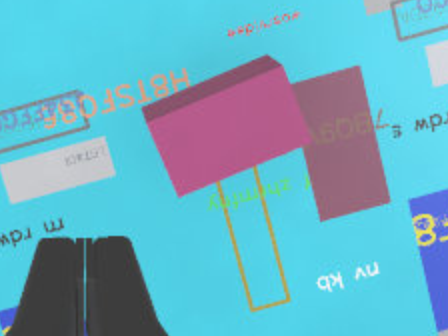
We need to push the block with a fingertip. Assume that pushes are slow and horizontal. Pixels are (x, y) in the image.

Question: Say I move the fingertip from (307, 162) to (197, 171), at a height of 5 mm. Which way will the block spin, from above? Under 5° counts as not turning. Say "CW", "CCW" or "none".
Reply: CW
